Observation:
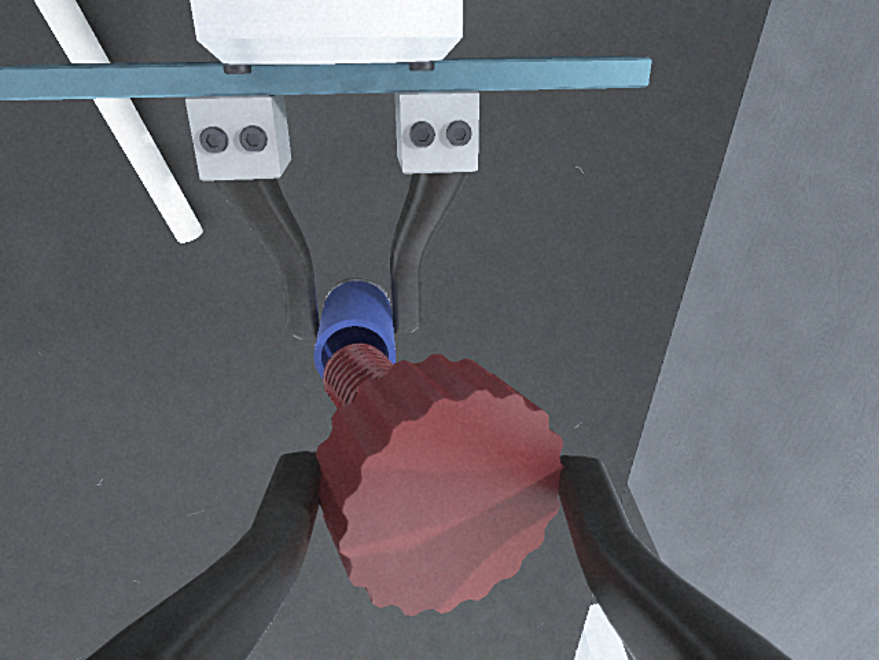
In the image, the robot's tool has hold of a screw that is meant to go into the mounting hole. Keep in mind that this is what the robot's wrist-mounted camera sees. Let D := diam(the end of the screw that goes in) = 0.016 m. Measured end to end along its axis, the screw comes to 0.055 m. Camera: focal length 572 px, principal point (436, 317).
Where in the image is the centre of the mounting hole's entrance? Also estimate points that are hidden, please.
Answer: (355, 357)
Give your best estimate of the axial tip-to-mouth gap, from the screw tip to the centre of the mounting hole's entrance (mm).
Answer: 4.7
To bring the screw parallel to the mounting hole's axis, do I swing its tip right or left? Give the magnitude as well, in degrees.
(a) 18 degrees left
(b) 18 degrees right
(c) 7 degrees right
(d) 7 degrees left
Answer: b
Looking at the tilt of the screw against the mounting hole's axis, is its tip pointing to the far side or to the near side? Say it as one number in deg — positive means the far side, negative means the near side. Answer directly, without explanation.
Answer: 5
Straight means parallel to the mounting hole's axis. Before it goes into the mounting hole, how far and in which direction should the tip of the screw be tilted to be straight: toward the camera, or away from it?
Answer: 5° toward the camera
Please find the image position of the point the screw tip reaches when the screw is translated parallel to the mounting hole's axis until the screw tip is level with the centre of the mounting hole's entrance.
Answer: (355, 364)
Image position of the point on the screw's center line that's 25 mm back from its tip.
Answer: (392, 420)
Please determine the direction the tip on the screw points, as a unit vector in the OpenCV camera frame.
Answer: [-0.42, -0.28, 0.86]
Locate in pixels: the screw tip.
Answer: (354, 373)
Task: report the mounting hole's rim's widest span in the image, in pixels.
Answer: 68
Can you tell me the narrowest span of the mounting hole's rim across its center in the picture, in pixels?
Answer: 60
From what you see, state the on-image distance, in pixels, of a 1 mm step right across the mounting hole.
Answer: 4.2
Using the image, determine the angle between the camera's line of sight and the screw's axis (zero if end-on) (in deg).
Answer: 28
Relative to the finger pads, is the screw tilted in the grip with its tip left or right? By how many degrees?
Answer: 24 degrees left
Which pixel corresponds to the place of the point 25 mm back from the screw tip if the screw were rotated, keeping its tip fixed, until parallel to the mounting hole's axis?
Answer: (352, 432)
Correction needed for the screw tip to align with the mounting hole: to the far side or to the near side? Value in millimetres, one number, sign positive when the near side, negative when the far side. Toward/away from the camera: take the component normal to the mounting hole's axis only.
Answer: 2.0
